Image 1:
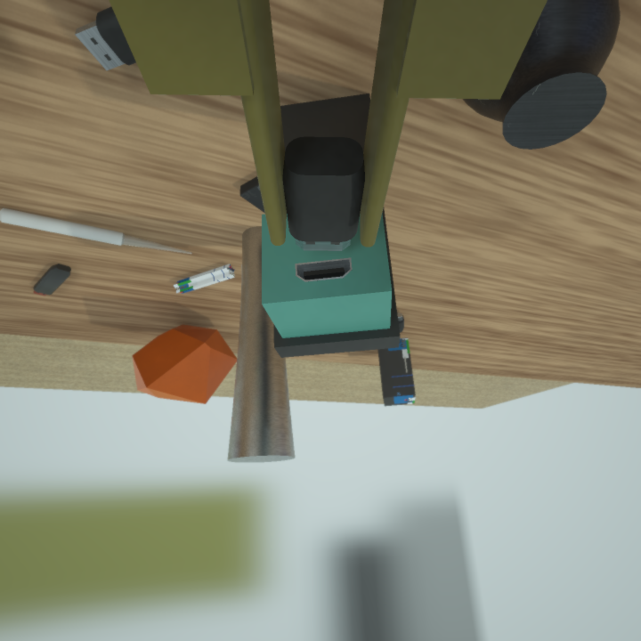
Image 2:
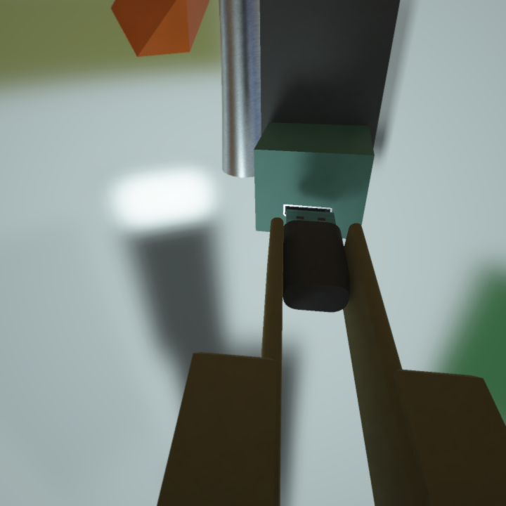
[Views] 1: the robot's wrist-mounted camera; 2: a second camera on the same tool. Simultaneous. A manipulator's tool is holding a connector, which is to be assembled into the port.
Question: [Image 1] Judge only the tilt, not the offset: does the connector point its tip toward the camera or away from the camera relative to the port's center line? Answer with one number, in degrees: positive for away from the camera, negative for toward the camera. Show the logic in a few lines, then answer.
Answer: If it were straight, the connector would be seen about 32° from end-on
It's seen about 29° from end-on
Its tail end leans 32 - 29 = 3° toward the camera, so its tip points away from the camera
Answer: +3
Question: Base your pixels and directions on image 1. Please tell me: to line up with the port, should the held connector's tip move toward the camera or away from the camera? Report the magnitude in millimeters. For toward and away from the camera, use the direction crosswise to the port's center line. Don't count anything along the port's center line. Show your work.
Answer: Image 1: tip at (322, 243), port at (323, 270)
Image 2: tip at (308, 216), port at (307, 214)
Let g be the gap along the axis, d the offset away from image 1's camera, and s the offset to the right in image 1
s ≈ 1.5 mm
In image 1 it looks 6.7 mm out along the axis: 0.48 g + 0.87 d - 0.01 s = 6.7
In image 2 it looks 0.7 mm out along the axis: 0.5 g - 0.85 d - 0.19 s = 0.7
Solving: g = 7.8 mm, d = 3.4 mm
Answer: Toward, 3.4 mm
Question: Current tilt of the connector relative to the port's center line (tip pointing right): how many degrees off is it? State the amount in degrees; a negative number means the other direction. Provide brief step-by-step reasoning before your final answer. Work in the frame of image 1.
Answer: Tip at (322, 243)
30 mm back along its center line: (324, 167)
If it were straight, that would be at (304, 162)
The difference has a component of 17.6 px right
At about 5.12 px/mm, that's 17.6 / 5.12 = 3.4 mm
Its tail end leans asin(3.4 / 30) = 7° that way, so its tip points left
Answer: -7
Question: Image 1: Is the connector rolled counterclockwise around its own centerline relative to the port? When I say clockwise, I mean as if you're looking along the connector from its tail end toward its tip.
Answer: No
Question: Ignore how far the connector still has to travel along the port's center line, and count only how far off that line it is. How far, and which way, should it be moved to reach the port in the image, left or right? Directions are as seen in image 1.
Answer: 1.5 mm left
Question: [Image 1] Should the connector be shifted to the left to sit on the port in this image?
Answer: Yes
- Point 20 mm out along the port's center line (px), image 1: (313, 229)
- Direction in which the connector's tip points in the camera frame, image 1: [0.00, 0.33, 0.94]
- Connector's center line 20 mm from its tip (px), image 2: (312, 259)
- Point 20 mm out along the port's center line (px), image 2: (301, 249)
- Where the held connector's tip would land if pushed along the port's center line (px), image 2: (310, 204)
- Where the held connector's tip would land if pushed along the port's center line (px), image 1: (326, 258)
